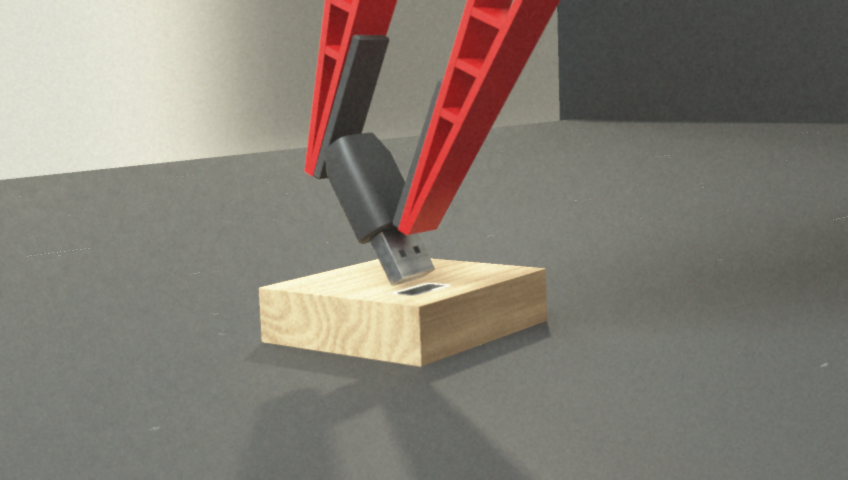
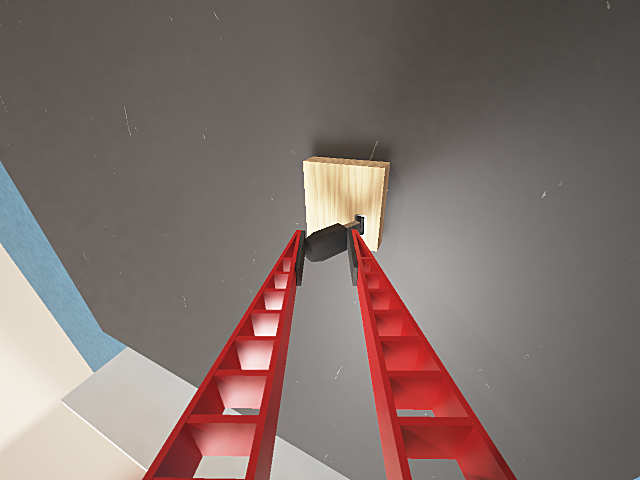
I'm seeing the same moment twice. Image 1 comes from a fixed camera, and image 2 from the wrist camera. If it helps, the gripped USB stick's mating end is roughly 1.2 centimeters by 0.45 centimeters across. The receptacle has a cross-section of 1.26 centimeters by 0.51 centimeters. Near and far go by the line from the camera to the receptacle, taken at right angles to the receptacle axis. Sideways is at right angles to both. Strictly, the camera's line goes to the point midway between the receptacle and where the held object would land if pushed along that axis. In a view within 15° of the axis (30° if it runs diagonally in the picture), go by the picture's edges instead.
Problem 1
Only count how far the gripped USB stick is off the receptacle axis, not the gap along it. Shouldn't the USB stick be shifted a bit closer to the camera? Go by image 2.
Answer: Yes
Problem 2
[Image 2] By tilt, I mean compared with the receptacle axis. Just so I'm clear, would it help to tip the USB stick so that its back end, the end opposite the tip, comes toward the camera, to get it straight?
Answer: Yes
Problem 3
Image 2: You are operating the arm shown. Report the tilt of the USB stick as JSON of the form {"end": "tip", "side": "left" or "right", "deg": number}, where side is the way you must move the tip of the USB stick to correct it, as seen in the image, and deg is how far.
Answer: {"end": "tip", "side": "left", "deg": 25}
